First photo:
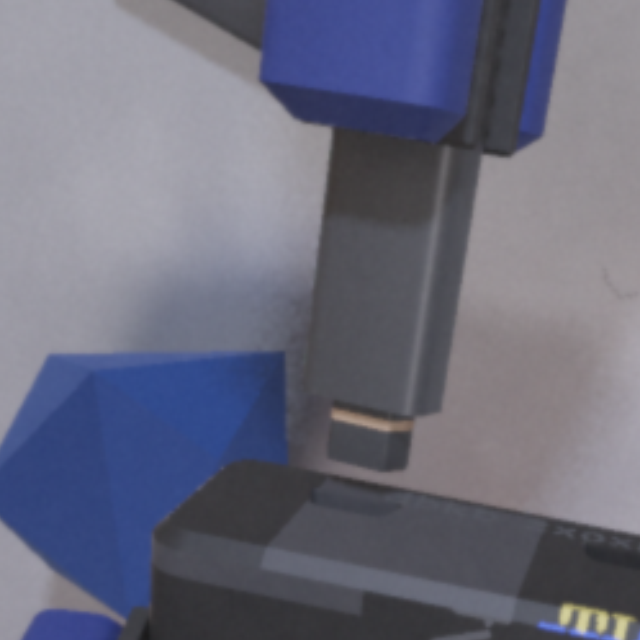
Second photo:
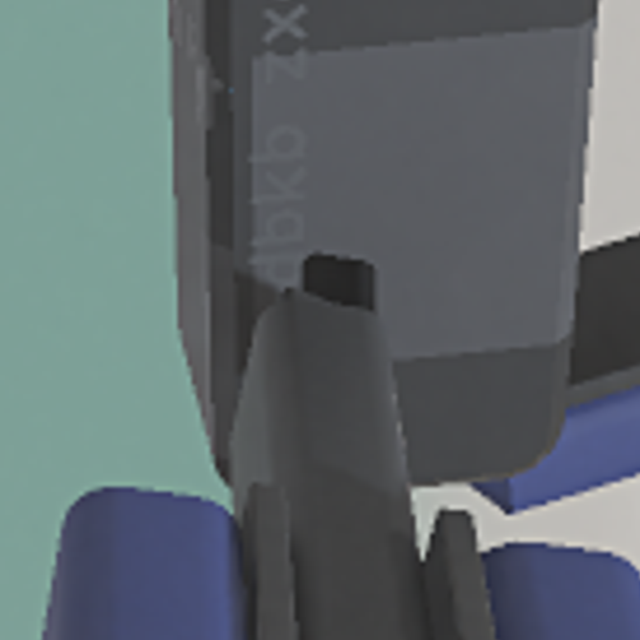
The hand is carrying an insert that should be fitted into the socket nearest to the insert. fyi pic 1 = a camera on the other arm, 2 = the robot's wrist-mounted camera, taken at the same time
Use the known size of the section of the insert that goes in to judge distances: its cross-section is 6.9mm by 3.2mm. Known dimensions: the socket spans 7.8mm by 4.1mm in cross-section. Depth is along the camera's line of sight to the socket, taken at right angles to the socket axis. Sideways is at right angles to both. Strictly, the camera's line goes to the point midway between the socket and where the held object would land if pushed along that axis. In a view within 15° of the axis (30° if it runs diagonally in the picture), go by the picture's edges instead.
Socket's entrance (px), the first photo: [351, 502]
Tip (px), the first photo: [362, 463]
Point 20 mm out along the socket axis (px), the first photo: [379, 246]
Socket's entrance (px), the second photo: [338, 313]
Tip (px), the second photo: [301, 342]
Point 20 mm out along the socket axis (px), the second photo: [417, 521]
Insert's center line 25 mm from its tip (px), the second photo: [329, 624]
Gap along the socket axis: 2.6 mm
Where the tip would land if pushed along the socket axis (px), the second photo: [293, 318]
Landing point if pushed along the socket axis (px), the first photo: [359, 493]
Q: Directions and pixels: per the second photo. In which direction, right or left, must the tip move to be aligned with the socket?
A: Right
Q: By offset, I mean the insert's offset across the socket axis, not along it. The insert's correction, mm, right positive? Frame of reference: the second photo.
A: 2.3 mm
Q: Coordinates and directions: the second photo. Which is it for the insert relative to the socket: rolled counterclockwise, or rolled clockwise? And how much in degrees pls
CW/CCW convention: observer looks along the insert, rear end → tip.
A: Clockwise, 11°
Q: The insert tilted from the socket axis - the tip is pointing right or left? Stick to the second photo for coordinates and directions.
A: Right
